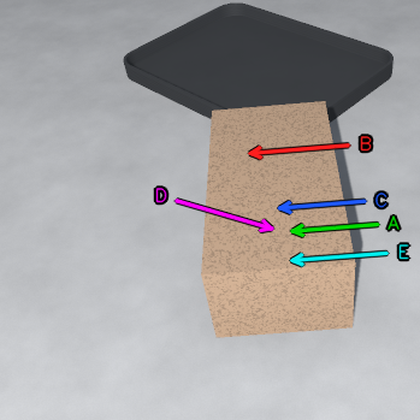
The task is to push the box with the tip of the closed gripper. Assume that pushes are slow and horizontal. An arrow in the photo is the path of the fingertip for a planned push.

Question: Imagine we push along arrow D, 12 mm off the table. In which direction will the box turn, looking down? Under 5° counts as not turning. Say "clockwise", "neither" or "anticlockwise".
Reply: neither
